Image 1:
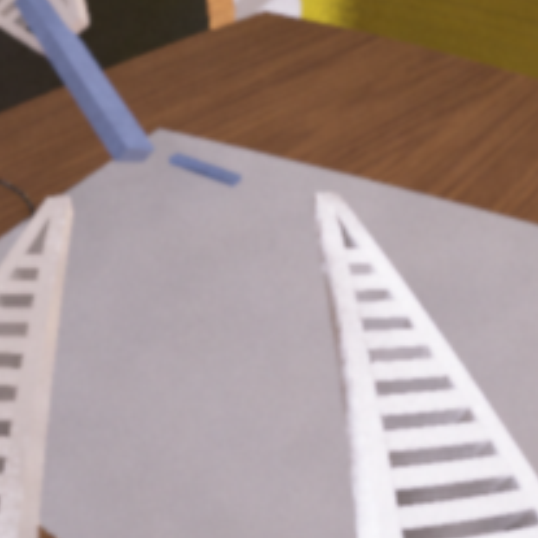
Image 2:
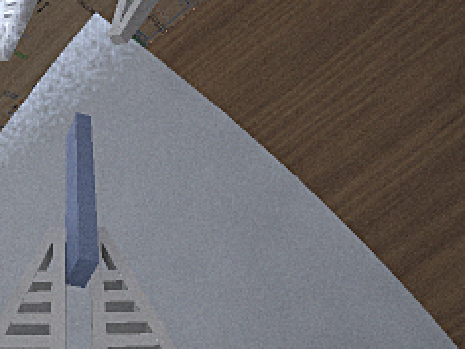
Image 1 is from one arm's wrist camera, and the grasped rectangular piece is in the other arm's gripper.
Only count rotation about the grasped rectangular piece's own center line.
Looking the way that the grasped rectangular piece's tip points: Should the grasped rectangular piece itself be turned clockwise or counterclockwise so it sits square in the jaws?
Counterclockwise
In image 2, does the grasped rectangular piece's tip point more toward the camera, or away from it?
Away
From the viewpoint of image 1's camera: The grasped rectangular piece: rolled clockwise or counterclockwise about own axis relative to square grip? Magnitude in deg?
19° counterclockwise
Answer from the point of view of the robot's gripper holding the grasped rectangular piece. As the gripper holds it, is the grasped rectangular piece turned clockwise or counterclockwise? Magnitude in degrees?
19° clockwise
